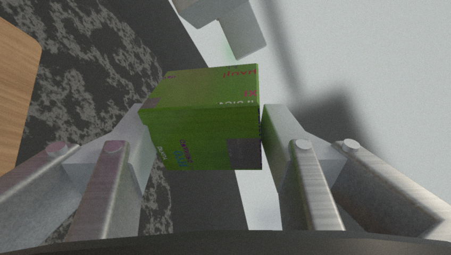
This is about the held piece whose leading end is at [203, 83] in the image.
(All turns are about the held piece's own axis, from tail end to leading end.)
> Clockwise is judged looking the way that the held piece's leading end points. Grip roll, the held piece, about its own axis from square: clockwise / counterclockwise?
Counterclockwise
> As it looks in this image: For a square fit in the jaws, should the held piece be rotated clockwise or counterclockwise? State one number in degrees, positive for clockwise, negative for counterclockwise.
-10
